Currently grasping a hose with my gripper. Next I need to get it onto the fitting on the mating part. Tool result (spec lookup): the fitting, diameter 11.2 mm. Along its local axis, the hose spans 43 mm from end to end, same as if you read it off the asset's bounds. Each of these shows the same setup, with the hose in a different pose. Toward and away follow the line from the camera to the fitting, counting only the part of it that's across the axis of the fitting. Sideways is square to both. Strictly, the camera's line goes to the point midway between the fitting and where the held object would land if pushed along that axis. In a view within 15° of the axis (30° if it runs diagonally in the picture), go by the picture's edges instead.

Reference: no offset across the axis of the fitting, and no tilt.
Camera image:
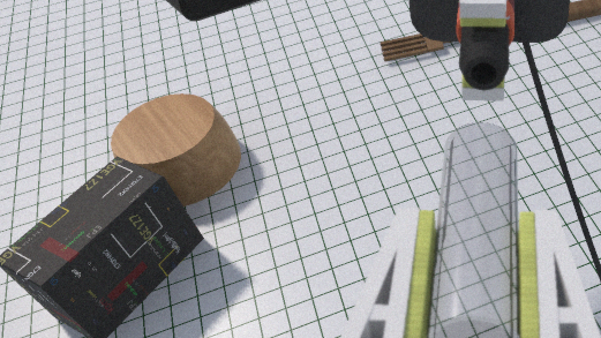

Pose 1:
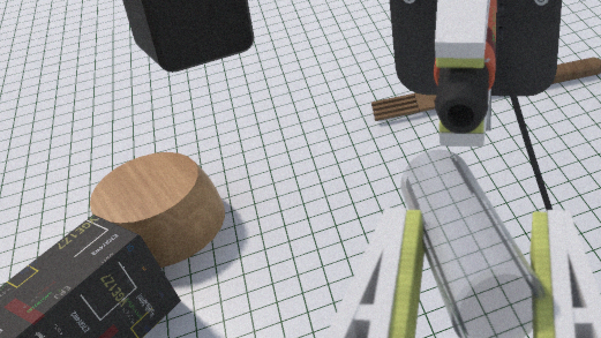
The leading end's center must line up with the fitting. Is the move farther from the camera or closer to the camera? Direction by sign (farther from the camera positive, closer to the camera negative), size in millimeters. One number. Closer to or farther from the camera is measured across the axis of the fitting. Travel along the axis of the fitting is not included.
-6.8
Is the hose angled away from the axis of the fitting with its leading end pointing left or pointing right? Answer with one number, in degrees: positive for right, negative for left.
-15.2
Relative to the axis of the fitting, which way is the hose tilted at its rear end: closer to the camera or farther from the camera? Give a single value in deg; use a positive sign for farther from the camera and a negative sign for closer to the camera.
-14.4
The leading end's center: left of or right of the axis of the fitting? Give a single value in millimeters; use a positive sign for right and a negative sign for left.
-3.5
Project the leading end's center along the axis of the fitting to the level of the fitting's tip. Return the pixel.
(440, 141)

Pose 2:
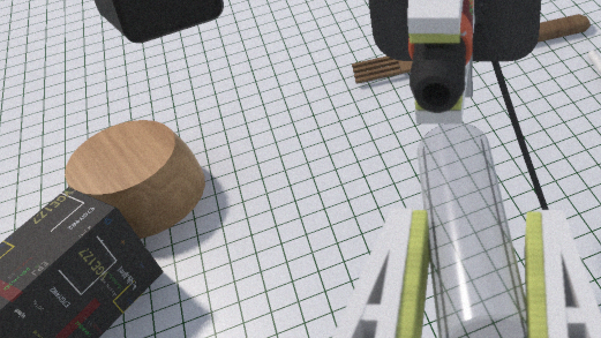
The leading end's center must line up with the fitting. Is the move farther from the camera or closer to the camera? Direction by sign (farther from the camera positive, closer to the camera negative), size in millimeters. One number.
-4.8
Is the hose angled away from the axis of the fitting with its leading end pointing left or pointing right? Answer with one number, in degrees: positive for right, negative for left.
-8.5
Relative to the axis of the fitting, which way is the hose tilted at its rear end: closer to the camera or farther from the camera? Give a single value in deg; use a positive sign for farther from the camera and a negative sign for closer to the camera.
1.2
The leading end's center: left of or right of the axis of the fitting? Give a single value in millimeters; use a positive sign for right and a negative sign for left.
4.0
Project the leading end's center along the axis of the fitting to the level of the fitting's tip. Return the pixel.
(455, 116)

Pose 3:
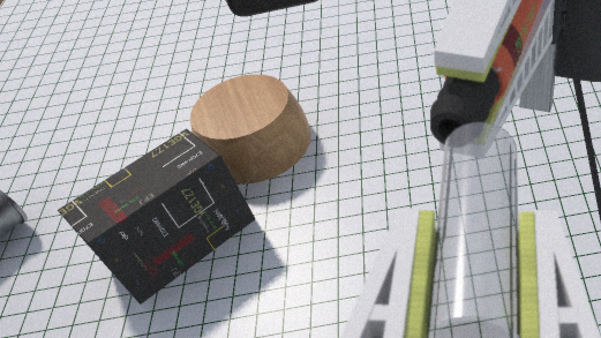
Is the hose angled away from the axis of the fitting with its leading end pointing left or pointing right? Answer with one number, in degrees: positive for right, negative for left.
-12.9
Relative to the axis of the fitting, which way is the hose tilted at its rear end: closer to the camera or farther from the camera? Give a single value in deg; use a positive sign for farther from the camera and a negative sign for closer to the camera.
-5.0
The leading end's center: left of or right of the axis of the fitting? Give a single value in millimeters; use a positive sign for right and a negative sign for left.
6.7
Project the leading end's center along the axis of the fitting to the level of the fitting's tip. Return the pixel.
(485, 137)

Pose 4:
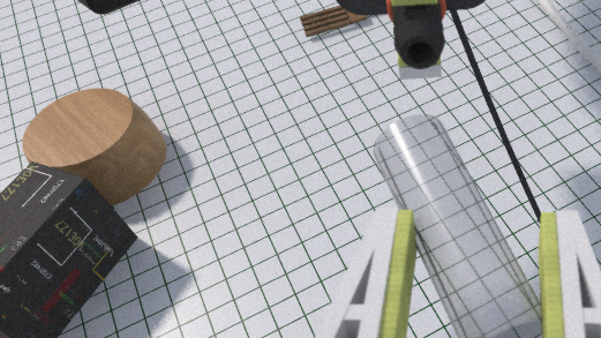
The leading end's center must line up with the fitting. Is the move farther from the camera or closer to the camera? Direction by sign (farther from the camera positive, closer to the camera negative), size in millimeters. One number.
2.2
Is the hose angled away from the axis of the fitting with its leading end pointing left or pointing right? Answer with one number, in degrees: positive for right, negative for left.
-18.3
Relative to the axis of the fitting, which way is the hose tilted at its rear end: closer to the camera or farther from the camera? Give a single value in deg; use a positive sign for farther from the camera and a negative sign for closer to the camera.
7.7
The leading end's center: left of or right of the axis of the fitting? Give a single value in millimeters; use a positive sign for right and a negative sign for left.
-3.5
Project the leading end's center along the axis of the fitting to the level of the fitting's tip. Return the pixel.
(403, 44)

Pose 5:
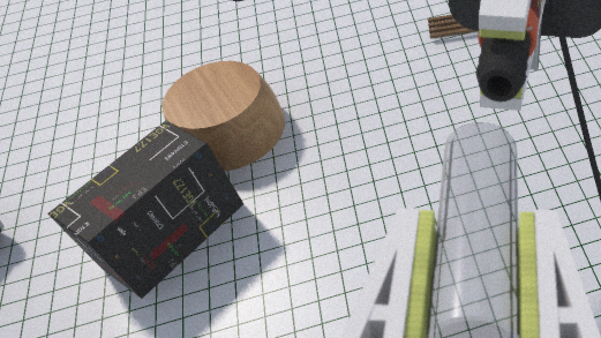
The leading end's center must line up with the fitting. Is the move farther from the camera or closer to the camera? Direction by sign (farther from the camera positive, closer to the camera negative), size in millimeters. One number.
3.1
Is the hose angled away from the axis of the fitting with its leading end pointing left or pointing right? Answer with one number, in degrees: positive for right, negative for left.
-5.5
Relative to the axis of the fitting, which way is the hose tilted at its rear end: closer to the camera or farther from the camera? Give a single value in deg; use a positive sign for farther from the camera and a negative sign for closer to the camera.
-3.6
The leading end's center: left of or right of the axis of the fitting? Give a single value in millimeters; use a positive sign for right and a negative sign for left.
-1.4
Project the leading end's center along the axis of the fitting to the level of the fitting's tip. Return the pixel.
(494, 73)

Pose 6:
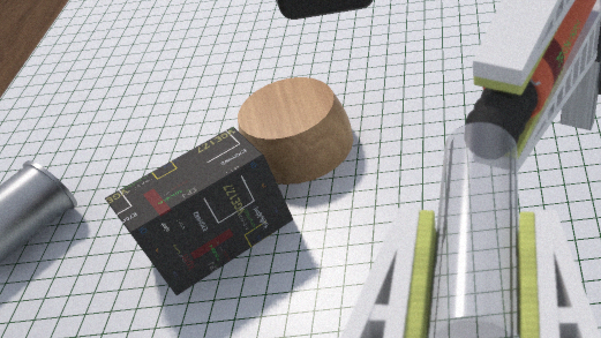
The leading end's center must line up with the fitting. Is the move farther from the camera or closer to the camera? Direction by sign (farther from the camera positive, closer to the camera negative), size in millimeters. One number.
0.0
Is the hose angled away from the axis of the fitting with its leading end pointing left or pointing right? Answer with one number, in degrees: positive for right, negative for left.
-17.7
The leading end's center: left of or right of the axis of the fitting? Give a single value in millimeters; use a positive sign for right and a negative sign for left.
0.0
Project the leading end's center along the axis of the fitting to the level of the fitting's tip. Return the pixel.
(485, 141)

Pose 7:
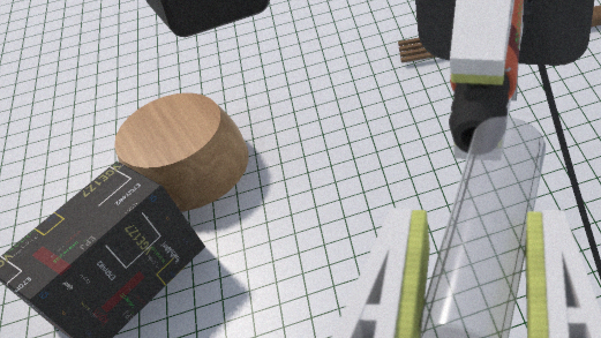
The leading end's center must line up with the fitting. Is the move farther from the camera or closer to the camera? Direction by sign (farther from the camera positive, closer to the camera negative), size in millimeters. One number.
0.7
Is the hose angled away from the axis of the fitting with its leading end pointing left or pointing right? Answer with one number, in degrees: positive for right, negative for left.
6.4
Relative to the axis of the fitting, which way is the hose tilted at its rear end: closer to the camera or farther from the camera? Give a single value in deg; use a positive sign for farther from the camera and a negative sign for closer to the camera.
4.3
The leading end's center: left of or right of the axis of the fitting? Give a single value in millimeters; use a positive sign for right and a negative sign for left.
6.5
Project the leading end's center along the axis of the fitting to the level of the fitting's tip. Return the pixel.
(509, 139)
